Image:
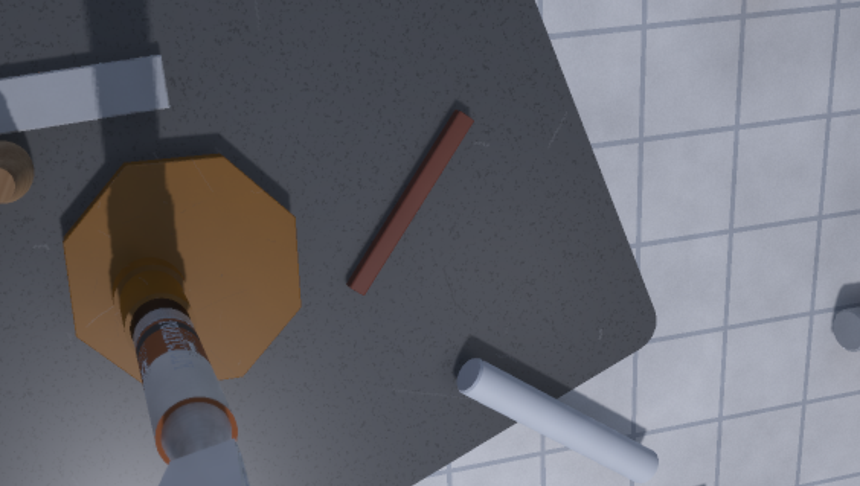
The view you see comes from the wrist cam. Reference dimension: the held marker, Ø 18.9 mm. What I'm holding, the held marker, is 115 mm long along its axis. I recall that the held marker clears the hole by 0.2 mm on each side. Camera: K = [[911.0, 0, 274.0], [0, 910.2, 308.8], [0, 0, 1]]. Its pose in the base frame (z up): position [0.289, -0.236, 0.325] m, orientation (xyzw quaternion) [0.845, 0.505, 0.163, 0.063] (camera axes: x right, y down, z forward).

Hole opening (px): (160, 327)
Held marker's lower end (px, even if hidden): (164, 337)
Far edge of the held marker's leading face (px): (172, 362)
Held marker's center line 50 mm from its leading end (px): (184, 397)
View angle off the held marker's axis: 19 degrees
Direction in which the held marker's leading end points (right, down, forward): [-0.21, -0.28, 0.94]
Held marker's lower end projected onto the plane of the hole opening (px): (161, 327)

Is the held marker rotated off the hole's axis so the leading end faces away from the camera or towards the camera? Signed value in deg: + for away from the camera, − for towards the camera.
0

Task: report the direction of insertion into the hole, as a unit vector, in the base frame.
[0.00, 0.00, -1.00]

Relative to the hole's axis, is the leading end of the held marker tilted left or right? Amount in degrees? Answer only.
0 degrees

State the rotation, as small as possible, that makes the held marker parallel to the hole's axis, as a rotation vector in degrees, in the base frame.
[0, 0, 0]

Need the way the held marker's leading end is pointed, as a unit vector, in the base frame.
[0.00, 0.00, -1.00]
